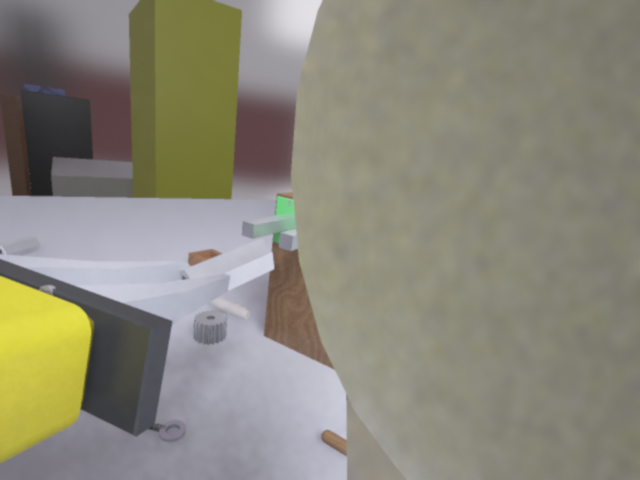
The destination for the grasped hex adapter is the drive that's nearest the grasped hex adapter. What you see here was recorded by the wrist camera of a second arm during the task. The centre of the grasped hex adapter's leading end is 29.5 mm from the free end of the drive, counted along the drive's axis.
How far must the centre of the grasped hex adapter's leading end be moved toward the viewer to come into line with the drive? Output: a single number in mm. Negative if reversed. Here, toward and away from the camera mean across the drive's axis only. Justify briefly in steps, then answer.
Leading end at (263, 254), drive at (285, 241)
Gap along the axis ≈ 29.5 mm
Pushed straight on, it lands at (296, 244)
Its miss has a component of 9.9 px toward the viewer
Scale that way ≈ 1.36 px/mm
Offset = 9.9 / 1.36 = 7.3 mm
So: -7.3
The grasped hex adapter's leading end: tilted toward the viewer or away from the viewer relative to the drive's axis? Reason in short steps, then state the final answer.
Leading end at (263, 254)
20 mm back along its center line: (229, 269)
If it were straight, that would be at (236, 263)
The difference has a component of 10.2 px away from the viewer
At about 1.49 px/mm, that's 10.2 / 1.49 = 6.8 mm
Its tail end leans asin(6.8 / 20) = 20° that way, so its leading end points toward the viewer
So: toward
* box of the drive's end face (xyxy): [278, 232, 293, 251]
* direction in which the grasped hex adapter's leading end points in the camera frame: [0.73, -0.35, 0.59]
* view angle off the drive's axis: 38°
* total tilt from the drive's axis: 21°
